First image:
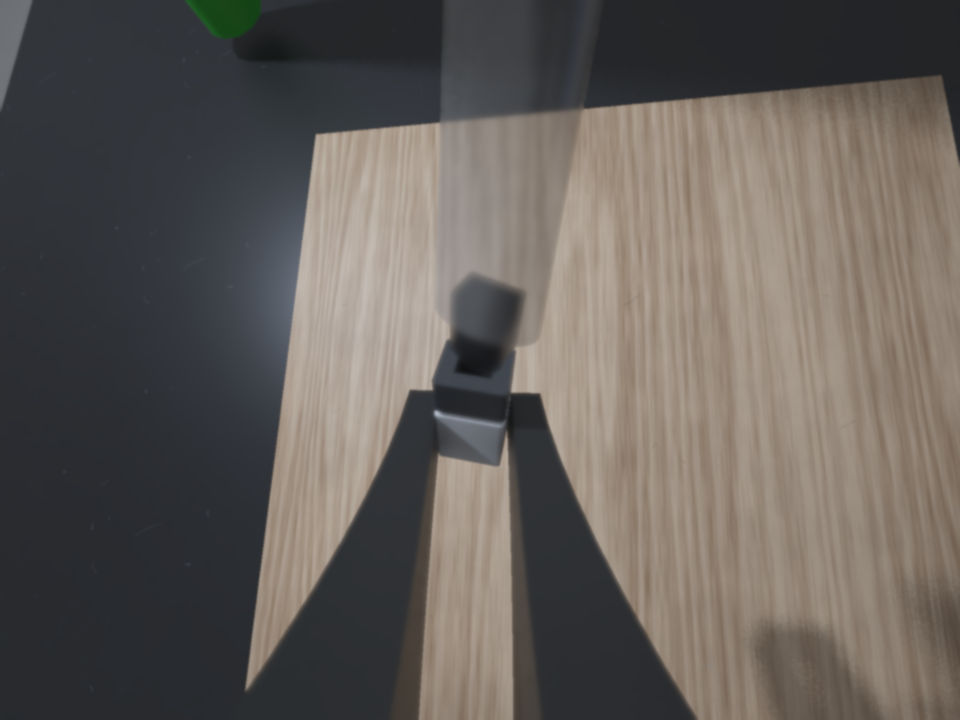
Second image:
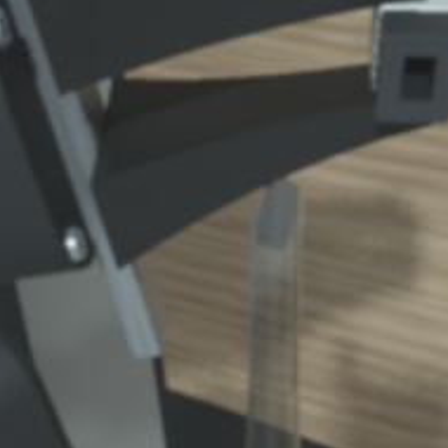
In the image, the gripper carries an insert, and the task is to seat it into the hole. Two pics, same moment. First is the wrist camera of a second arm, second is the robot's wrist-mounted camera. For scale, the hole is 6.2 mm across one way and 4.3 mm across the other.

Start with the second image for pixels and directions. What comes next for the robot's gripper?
Tilt the insert's rear end 2.9° toward the viewer, pivoting on its leading end. Turn it 16.4° anticlockwise, as seen from its rear end. Shift the insert 19 mm to the right and 2 mm toward the viewer. Then slide it straight in.
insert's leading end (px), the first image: (481, 366)
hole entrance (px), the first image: (475, 365)
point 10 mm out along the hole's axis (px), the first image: (475, 321)
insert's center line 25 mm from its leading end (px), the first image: (510, 86)
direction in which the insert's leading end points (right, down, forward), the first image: [-0.07, 0.68, 0.73]
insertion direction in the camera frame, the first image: [-0.02, 0.68, 0.73]
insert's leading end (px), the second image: (277, 184)
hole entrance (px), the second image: (418, 79)
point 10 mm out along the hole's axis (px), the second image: (423, 114)
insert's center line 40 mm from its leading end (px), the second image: (273, 412)
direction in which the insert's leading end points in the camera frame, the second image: [0.02, -0.76, 0.65]
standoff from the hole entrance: 21 mm
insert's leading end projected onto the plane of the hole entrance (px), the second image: (281, 105)
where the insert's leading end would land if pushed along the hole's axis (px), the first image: (478, 468)
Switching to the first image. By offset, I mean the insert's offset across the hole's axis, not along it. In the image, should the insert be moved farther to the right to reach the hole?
No
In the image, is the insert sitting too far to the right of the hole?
Yes
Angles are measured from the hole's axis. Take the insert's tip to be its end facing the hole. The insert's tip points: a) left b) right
a
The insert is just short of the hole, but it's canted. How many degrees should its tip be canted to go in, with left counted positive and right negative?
-2.9°
